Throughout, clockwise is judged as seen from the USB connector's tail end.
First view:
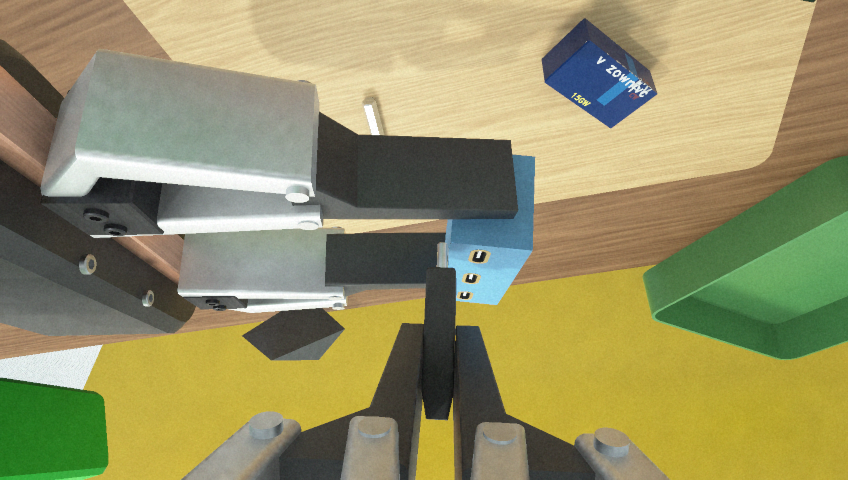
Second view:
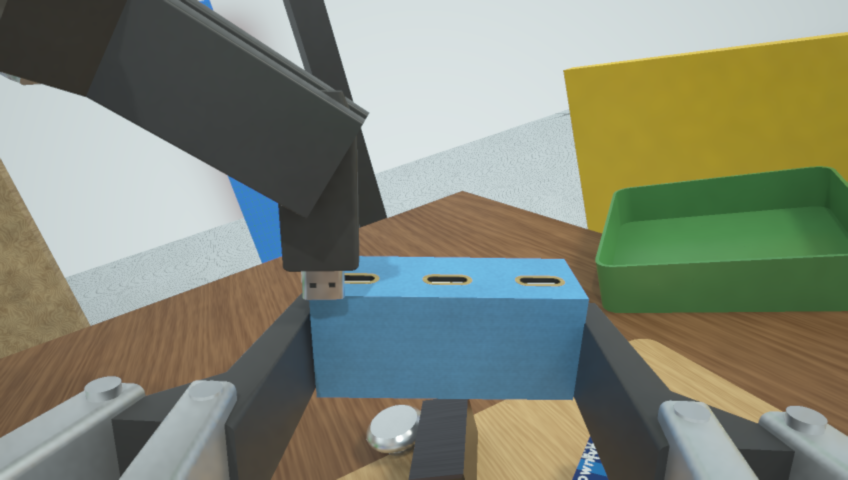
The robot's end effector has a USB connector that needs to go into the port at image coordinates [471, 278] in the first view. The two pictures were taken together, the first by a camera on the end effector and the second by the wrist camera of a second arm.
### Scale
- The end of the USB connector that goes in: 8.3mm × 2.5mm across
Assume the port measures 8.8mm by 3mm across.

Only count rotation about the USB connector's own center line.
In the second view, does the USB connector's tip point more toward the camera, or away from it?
Away
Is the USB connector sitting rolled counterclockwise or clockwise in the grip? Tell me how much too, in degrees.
Counterclockwise, 3°
